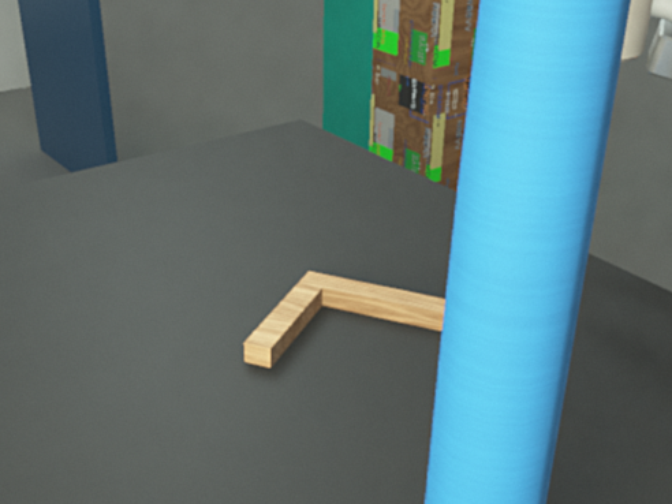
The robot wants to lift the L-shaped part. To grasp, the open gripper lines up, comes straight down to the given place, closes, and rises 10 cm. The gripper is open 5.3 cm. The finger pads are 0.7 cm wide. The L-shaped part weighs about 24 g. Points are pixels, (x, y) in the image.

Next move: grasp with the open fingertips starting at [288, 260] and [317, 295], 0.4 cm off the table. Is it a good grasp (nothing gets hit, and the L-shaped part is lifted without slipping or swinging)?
No.
